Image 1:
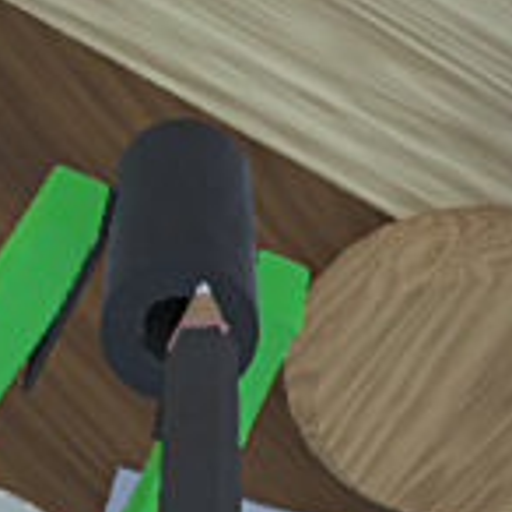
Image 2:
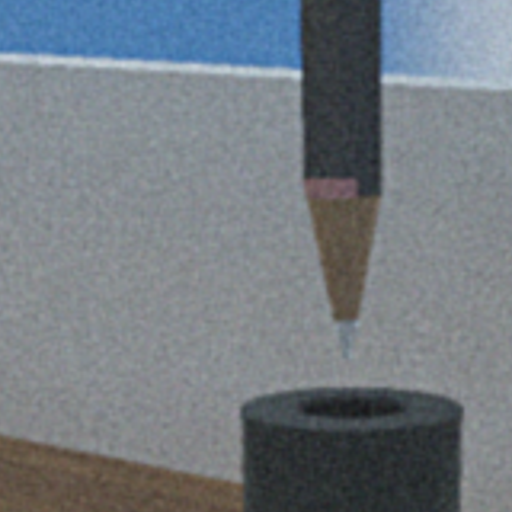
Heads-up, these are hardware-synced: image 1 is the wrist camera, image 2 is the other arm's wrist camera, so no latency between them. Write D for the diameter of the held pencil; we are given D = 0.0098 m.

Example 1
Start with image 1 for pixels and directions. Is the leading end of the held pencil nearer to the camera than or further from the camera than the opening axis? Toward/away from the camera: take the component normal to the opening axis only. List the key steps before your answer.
Image 1: leading end at [203, 286], opening at [179, 333]
Image 2: leading end at [346, 359], opening at [352, 406]
Let g be the gap along the axis, d the offset away from image 1's camera, and s the offset to the right in image 1
s ≈ 3.4 mm
In image 1 it looks -6.7 mm out along the axis: 0.49 g + 0.87 d - 0.01 s = -6.7
In image 2 it looks 5.2 mm out along the axis: 0.98 g - 0.18 d + 0.08 s = 5.2
Solving: g = 3.3 mm, d = -9.5 mm
Answer: Nearer
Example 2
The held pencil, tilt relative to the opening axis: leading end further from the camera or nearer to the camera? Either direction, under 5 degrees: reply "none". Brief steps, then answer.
If it were straight, the held pencil would be seen about 28° from end-on
It's seen about 27° from end-on
Its tail end leans 28 - 27 = 1° nearer to the camera, so its leading end points further from the camera
Answer: none
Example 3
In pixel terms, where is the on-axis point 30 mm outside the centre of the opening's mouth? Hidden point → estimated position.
[177, 444]
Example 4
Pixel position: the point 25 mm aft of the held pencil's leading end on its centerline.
[201, 374]
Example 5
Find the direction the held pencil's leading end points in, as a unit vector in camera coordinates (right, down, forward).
[0.02, -0.61, 0.79]
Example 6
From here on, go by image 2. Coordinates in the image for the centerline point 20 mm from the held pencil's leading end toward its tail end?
[343, 174]
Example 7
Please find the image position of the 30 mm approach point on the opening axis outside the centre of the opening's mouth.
[352, 109]
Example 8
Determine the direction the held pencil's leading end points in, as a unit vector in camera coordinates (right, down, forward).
[0.01, 0.94, 0.33]
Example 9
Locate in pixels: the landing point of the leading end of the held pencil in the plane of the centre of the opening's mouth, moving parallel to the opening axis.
[346, 389]
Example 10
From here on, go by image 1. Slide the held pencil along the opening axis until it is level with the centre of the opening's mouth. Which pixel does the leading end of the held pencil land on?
[203, 275]
